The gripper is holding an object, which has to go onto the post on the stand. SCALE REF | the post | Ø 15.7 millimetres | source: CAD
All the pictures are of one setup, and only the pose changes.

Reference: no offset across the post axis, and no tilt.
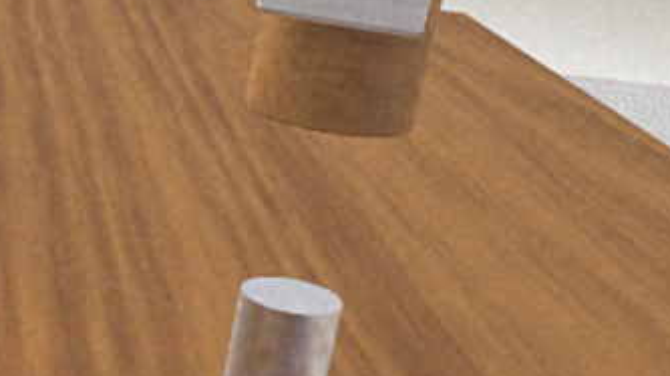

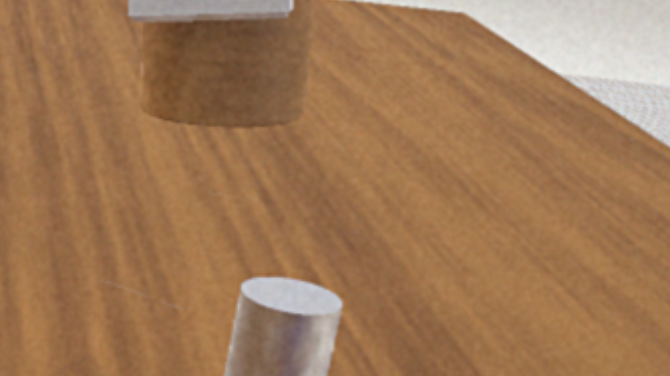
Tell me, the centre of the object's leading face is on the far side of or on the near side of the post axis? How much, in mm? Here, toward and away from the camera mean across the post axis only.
far side, 1.4 mm
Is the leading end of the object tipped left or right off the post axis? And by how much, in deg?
right, 6°
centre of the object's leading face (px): x=221, y=109
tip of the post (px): x=291, y=295
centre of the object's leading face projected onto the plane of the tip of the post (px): x=192, y=274
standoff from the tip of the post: 26.7 mm

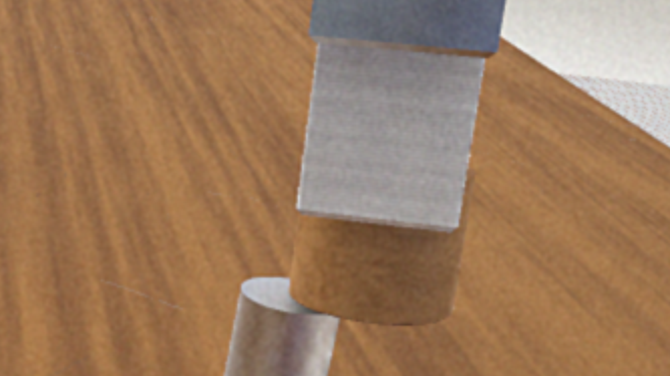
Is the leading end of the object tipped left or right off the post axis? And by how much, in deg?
right, 4°
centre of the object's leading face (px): x=369, y=301
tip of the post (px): x=291, y=295
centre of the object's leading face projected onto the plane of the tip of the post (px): x=367, y=309
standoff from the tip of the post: 1.3 mm

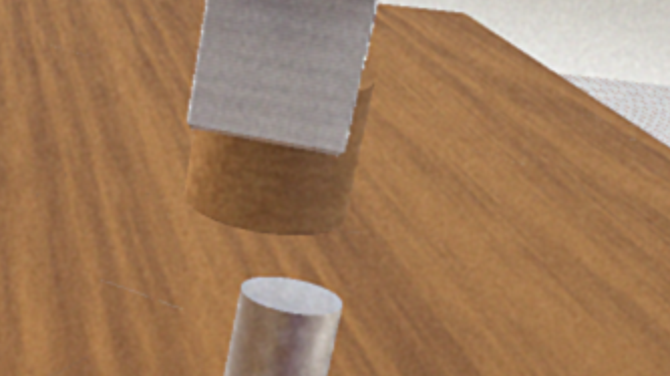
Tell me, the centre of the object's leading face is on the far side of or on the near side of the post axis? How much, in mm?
far side, 0.7 mm
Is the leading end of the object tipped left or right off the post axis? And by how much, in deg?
0°
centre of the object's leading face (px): x=264, y=205
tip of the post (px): x=291, y=295
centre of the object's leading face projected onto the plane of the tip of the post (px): x=249, y=286
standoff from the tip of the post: 13.2 mm

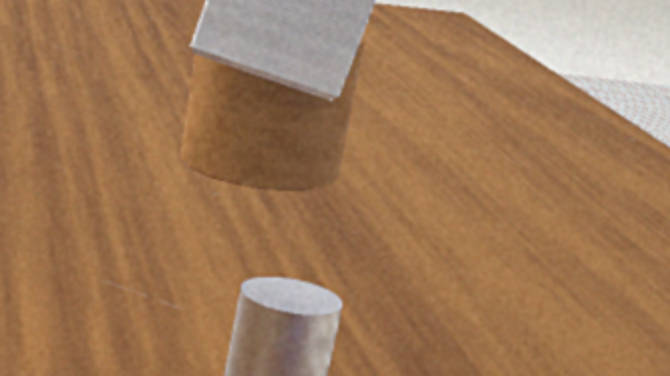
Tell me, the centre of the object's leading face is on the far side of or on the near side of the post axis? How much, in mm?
far side, 8.0 mm
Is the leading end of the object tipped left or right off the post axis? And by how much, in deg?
right, 1°
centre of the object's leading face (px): x=259, y=165
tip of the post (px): x=291, y=295
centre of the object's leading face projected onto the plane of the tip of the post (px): x=239, y=269
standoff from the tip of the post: 17.4 mm
